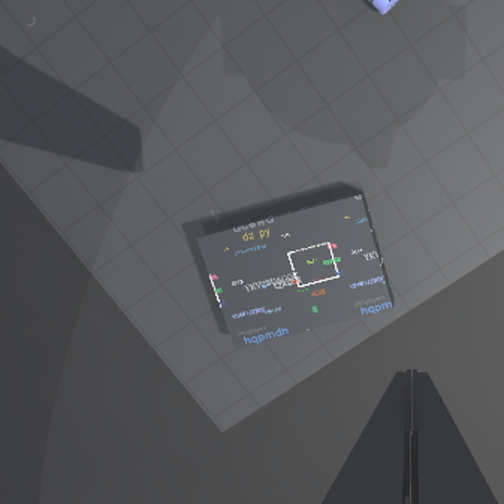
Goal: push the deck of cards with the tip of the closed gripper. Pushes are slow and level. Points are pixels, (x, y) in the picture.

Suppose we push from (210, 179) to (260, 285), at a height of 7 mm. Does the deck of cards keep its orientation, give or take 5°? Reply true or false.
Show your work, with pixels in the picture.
In the picture, it goes mostly down.
The center of mass is at (299, 270).
The push's line passes left of the center of mass.
Pushing down, left of the center of mass, turns it counterclockwise.
Answer: false
